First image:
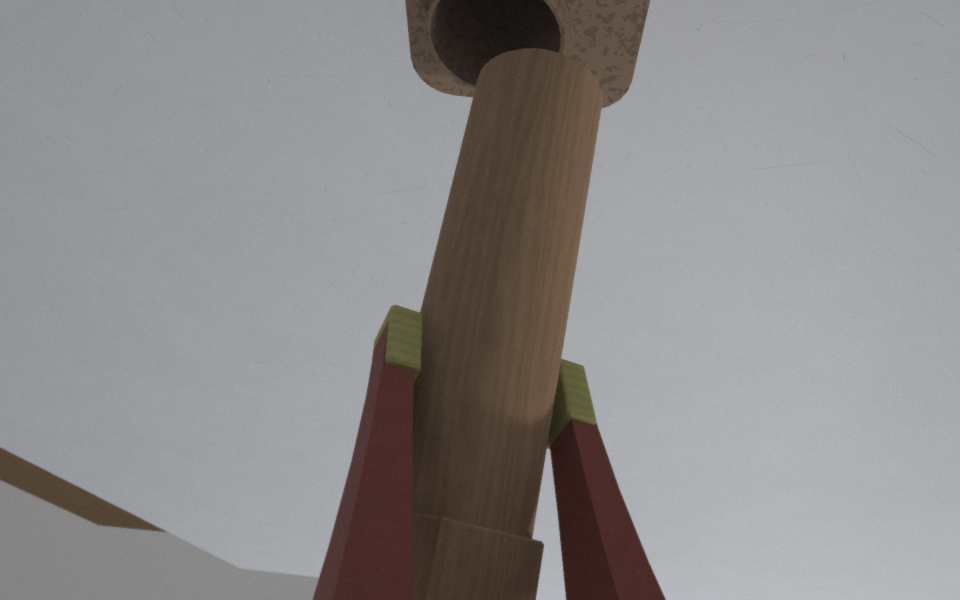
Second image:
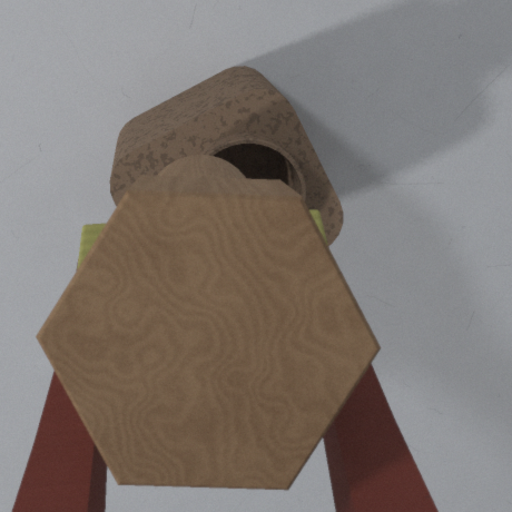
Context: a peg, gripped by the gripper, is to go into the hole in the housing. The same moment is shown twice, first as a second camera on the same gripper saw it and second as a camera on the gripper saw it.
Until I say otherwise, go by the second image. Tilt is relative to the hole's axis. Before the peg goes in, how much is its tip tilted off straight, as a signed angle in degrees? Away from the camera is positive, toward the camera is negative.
+11°
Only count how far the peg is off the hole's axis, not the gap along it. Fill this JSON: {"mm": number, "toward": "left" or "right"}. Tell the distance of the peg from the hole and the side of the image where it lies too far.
{"mm": 14, "toward": "left"}
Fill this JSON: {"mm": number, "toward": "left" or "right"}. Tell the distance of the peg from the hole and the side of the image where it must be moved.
{"mm": 14, "toward": "right"}
